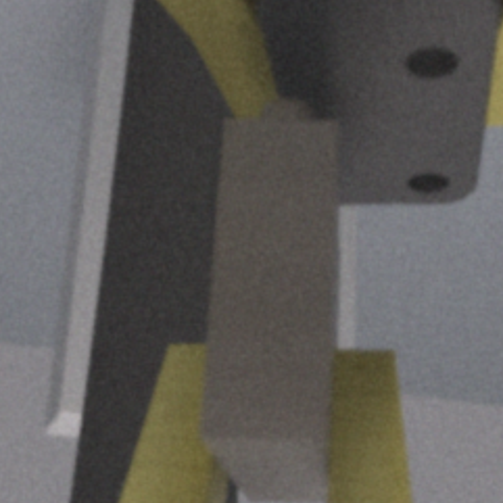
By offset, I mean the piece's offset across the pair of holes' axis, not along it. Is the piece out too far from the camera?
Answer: Yes
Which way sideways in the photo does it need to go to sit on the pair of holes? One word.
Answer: right
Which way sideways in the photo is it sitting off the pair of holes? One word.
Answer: left
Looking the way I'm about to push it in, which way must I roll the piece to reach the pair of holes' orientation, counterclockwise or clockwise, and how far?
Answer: Counterclockwise, 4°.
